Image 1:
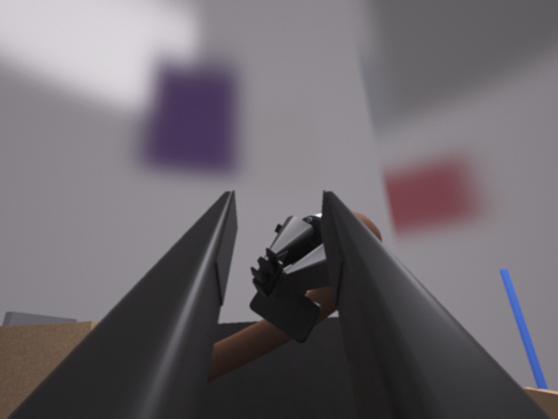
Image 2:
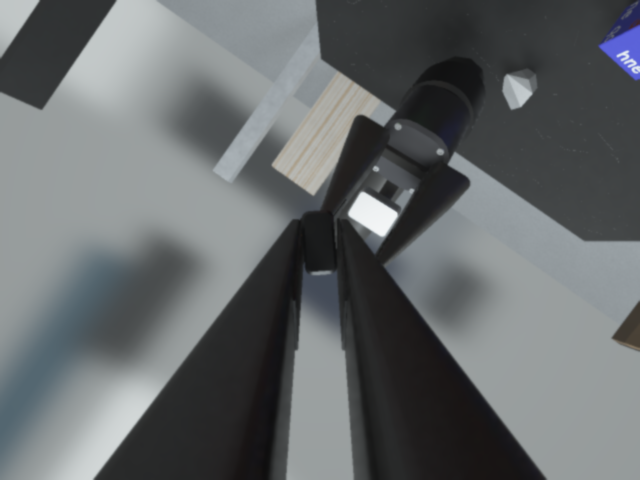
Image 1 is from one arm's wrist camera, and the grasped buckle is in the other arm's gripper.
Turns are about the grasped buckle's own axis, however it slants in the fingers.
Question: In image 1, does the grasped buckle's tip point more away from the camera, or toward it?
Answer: Toward
